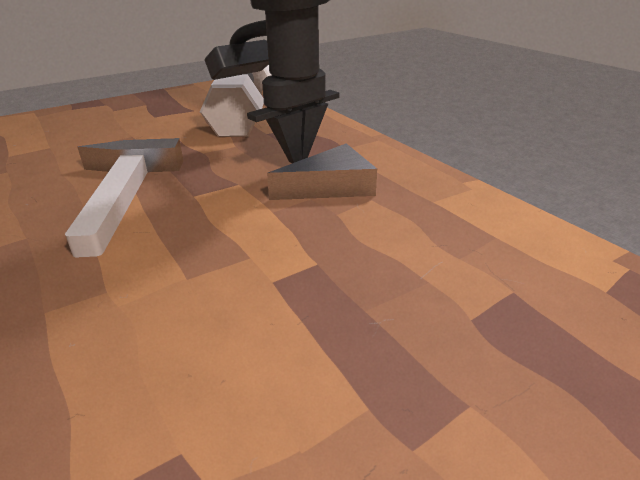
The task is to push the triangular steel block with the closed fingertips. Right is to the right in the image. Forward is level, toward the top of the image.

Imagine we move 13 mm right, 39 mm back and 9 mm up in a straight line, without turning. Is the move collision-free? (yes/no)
no
